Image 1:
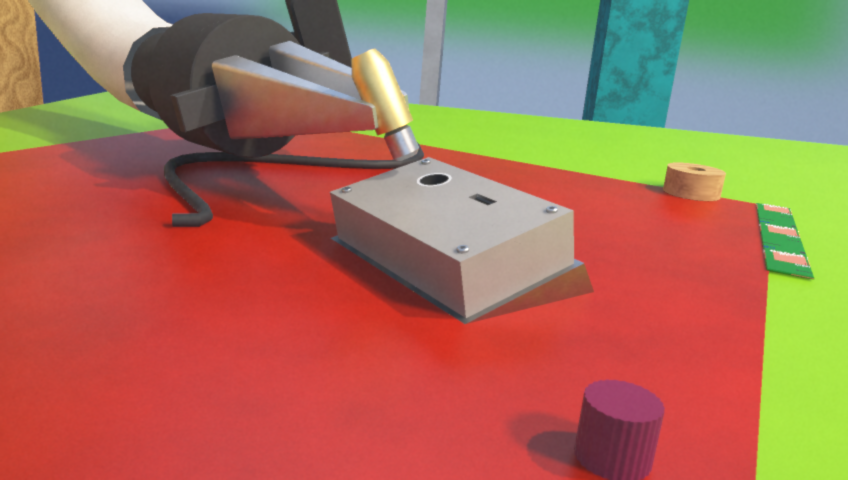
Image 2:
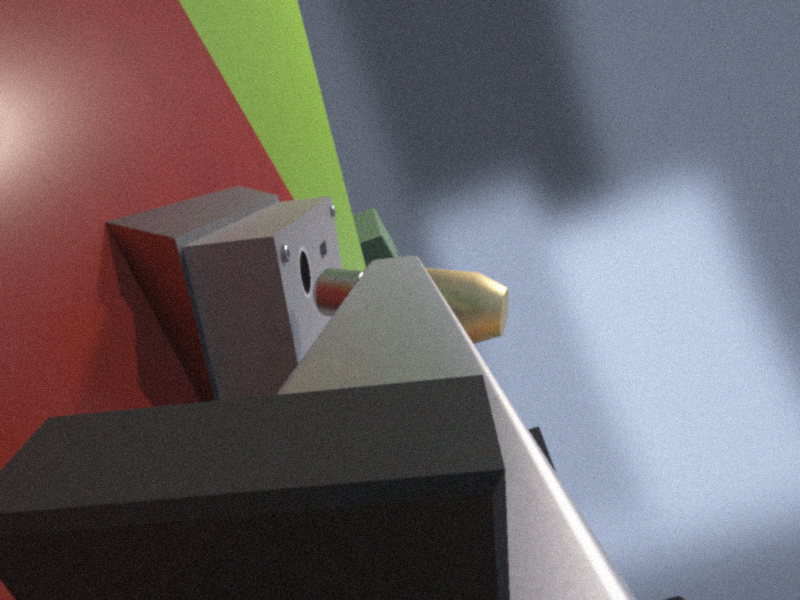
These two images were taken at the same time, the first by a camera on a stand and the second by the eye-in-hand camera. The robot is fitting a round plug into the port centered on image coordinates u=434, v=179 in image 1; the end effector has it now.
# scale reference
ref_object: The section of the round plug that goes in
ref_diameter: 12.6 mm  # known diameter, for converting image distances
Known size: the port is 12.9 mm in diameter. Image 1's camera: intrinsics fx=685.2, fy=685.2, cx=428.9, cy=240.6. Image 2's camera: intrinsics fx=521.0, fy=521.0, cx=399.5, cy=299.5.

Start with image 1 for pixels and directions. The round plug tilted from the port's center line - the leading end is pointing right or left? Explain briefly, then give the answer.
Leading end at (407, 157)
30 mm back along its center line: (380, 93)
If it were straight, that would be at (398, 90)
The difference has a component of 19.3 px left
At about 2.34 px/mm, that's 19.3 / 2.34 = 8.2 mm
Its back end leans asin(8.2 / 30) = 16° that way, so its leading end points right
Final answer: Right

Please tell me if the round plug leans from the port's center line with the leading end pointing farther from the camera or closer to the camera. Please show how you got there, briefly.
If it were straight, the round plug would be seen about 71° from end-on
It's seen about 84° from end-on
Its back end leans 84 - 71 = 13° farther from the camera, so its leading end points closer to the camera
Final answer: Closer

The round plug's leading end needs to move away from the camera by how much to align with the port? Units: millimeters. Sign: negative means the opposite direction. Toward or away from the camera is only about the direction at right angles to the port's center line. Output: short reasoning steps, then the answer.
Image 1: leading end at (407, 157), port at (434, 179)
Image 2: leading end at (321, 291), port at (305, 272)
Let g be the gap along the axis, d the offset away from image 1's camera, and s the offset to the right in image 1
s ≈ -10.2 mm
In image 1 it looks 11.2 mm out along the axis: 0.93 g + 0.37 d + 0.01 s = 11.2
In image 2 it looks 3.5 mm out along the axis: 0.97 g - 0.21 d + 0.08 s = 3.5
Solving: g = 7.2 mm, d = 12.5 mm
Final answer: -12.5
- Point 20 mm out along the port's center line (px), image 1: (429, 135)
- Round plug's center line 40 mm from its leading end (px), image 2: (471, 308)
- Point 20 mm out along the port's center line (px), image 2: (373, 264)
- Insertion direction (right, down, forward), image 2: [-0.99, 0.11, 0.06]
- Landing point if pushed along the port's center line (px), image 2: (294, 294)
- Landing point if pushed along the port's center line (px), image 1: (409, 172)

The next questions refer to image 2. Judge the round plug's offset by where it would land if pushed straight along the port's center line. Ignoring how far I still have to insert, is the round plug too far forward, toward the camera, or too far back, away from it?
It's too far forward.
